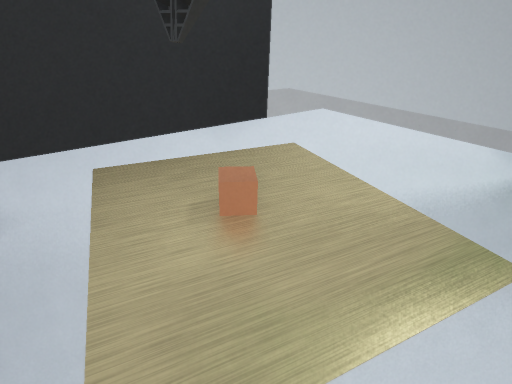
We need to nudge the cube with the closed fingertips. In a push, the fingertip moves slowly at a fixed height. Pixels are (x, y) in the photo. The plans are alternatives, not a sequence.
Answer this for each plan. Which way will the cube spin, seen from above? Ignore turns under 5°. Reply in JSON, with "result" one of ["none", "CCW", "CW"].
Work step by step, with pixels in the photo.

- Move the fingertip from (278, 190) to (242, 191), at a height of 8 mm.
Center of mass: (237, 190)
Looking along the push, its line passes 17 mm right of the center of mass.
Pushing on the right turns it counterclockwise.
Answer: {"result": "CCW"}

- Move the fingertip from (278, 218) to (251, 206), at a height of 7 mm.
Center of mass: (237, 190)
The line of the push goes through the center of mass.
That leaves almost no lever to turn it.
Answer: {"result": "none"}
